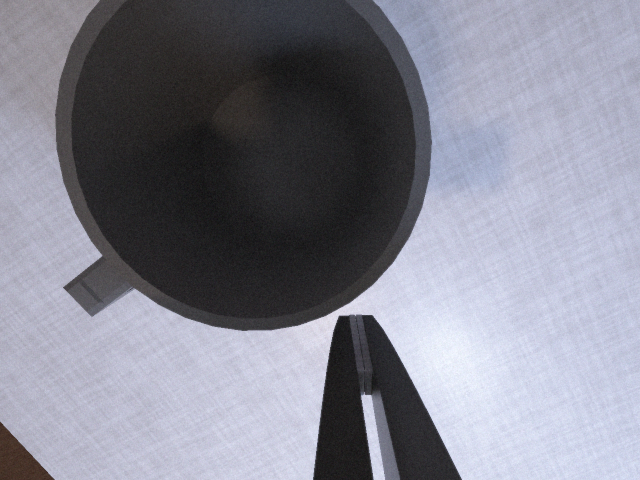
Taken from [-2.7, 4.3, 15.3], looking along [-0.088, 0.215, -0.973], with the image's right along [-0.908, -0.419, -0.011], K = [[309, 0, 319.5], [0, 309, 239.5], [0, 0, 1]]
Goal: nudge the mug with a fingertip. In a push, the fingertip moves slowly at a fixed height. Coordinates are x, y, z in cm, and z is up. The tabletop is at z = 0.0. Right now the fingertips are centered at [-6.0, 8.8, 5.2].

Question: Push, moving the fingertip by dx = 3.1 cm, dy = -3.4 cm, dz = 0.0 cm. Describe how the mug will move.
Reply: It slides, and turns counterclockwise by about 10° (seen from above).

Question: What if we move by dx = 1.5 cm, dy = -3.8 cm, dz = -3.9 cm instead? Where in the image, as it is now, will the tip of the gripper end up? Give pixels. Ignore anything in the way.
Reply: [353, 198]

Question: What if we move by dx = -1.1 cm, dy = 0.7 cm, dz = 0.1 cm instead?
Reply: [373, 353]
